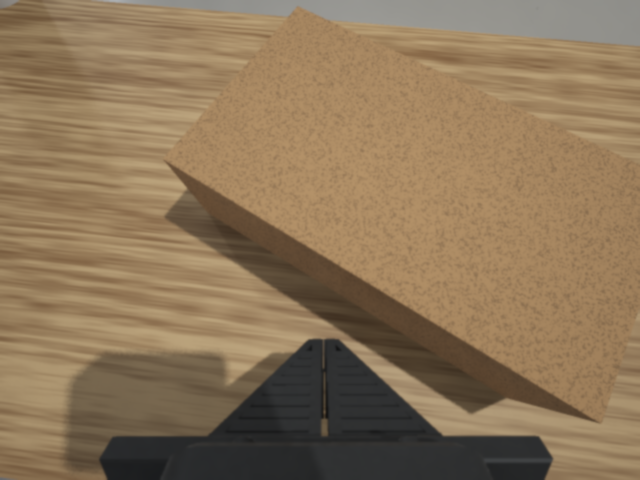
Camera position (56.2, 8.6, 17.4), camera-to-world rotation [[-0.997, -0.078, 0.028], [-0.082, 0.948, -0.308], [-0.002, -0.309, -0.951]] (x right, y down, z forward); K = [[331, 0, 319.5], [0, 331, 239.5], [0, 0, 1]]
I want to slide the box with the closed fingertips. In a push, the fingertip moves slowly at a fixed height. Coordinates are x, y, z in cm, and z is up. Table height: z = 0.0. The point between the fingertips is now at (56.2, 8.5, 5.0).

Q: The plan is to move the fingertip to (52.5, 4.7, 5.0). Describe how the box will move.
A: It slides, and turns counterclockwise by about 15° (seen from above).

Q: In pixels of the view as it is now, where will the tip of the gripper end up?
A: (424, 251)
